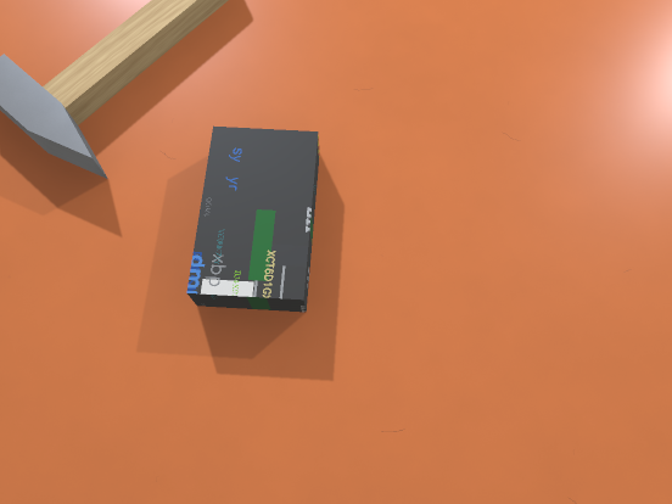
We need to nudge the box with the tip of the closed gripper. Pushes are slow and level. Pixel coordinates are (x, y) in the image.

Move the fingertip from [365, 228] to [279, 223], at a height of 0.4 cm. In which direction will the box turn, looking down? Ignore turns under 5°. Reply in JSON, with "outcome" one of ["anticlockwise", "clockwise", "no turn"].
{"outcome": "no turn"}

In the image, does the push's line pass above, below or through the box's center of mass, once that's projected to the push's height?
Through it

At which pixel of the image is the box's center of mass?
[258, 217]

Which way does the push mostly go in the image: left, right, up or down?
left
